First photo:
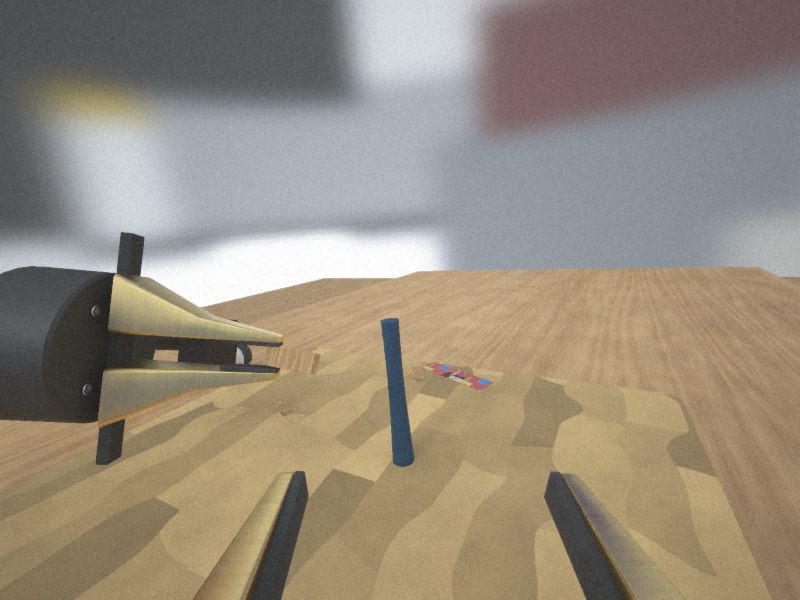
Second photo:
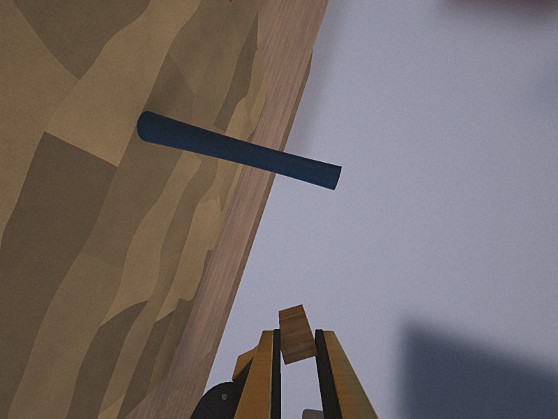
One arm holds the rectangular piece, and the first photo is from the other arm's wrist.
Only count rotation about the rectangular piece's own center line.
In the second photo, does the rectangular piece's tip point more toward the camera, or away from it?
away
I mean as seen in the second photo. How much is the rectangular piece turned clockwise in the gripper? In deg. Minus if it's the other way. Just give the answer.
-16
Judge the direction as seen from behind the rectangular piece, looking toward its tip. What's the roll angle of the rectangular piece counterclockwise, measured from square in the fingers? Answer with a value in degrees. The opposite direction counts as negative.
16
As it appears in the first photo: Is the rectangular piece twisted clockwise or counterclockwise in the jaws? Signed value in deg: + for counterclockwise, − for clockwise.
-16
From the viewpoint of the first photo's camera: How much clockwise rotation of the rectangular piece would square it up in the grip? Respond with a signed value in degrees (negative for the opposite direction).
-16
